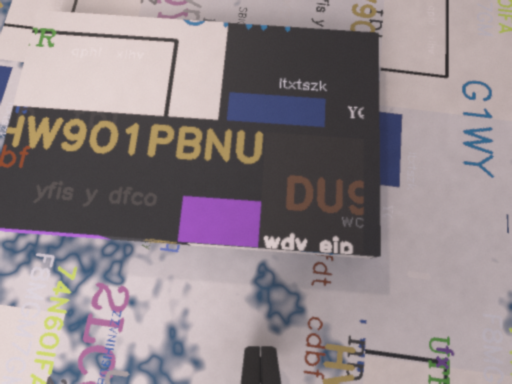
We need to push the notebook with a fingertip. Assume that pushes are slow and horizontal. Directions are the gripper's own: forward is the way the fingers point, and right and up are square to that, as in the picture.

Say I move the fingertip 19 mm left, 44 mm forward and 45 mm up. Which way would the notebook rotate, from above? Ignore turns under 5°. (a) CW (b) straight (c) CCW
b

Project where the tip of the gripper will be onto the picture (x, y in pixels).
[207, 171]

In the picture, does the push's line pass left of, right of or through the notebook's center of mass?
Through it

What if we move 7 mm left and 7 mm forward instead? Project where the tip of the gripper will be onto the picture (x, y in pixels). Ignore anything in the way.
[239, 335]
